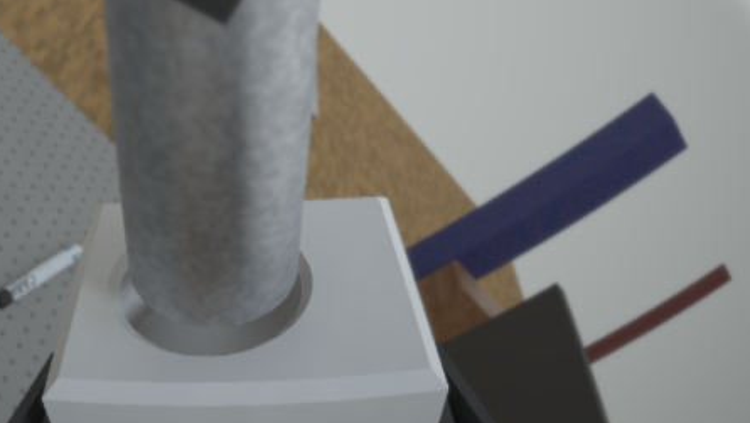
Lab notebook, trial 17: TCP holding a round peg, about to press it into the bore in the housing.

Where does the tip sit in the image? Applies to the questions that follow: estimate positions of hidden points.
[213, 276]
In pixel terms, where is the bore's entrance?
[209, 280]
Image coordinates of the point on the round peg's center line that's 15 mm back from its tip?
[212, 171]
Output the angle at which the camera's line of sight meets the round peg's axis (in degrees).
44
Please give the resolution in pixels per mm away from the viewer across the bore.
5.7
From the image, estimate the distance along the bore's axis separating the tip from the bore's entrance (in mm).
3.1
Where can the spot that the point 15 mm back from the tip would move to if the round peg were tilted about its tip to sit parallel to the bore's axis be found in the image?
[206, 165]
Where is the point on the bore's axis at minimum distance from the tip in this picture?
[208, 260]
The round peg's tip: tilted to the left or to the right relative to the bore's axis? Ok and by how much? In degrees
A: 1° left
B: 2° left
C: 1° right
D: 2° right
B
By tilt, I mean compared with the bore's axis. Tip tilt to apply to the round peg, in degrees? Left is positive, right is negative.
-2°
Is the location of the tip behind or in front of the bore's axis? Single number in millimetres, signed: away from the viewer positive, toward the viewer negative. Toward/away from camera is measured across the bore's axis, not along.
-2.8
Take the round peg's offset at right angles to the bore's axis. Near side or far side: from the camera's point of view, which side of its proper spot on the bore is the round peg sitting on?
Near side
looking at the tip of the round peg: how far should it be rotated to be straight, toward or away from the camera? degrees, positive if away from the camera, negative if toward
-4°
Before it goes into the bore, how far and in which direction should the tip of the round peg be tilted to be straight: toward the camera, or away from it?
4° toward the camera
